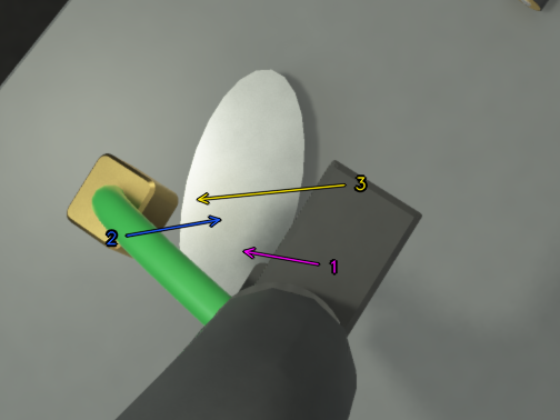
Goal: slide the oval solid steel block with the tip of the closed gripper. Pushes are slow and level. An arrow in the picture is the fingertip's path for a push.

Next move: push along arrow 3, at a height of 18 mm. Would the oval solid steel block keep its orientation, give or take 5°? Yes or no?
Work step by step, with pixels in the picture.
The push goes from (344, 185) to (198, 199).
In the picture, it goes mostly left.
The center of mass is at (243, 193).
The push's line passes through the center of mass.
Pushing left, through the center of mass, slides it with almost no turn.
Answer: Yes
